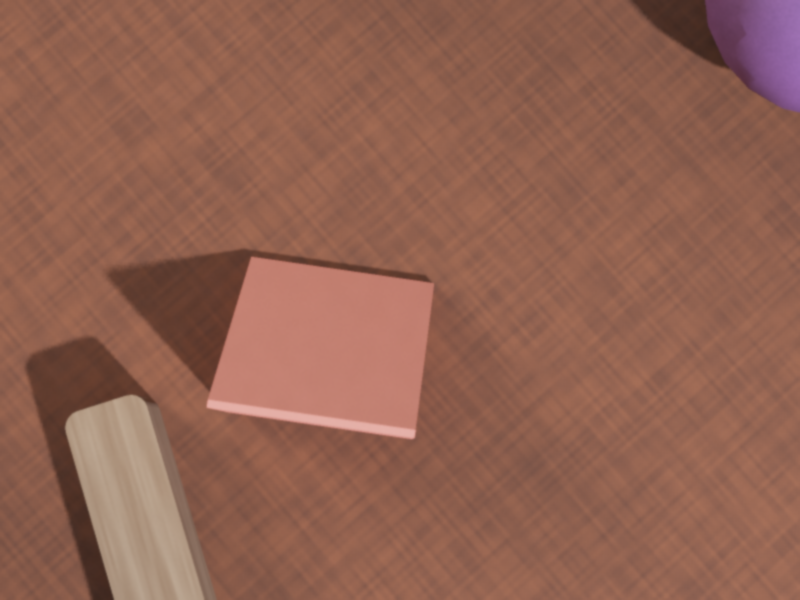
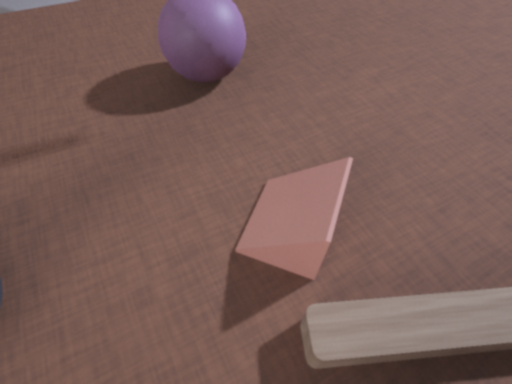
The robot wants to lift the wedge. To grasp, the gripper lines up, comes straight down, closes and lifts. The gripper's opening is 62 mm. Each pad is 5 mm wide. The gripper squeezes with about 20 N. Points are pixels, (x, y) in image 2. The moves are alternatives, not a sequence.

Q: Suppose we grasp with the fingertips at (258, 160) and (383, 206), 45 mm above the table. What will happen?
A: The fingers miss it, and close on air.

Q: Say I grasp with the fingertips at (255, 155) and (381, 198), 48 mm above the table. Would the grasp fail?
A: Yes
